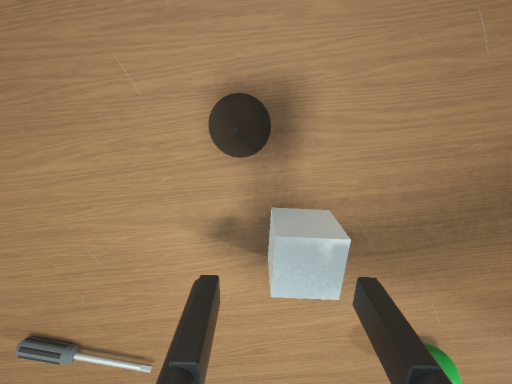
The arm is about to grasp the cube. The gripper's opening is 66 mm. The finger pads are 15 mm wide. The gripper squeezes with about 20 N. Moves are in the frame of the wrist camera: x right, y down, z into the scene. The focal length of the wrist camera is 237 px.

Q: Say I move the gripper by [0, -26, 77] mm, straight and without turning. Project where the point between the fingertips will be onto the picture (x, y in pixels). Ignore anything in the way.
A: [275, 219]

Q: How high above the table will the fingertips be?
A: 4 mm

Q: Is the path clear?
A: No.

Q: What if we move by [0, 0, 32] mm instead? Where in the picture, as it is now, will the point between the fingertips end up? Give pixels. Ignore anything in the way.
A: [280, 269]

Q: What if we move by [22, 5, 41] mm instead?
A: [312, 271]

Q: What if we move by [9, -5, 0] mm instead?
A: [305, 279]

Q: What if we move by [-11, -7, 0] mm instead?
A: [263, 277]

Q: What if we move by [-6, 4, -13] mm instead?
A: [278, 312]

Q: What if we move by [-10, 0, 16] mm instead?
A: [265, 278]

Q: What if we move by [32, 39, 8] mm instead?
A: [346, 358]

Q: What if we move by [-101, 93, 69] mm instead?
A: [146, 372]
